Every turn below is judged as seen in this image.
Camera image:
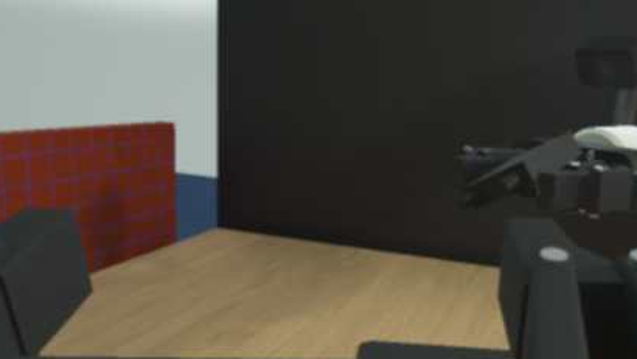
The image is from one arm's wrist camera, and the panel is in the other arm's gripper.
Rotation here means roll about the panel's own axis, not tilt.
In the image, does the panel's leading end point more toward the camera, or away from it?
Toward
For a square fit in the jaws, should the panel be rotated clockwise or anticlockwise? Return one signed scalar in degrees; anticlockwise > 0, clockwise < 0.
-26
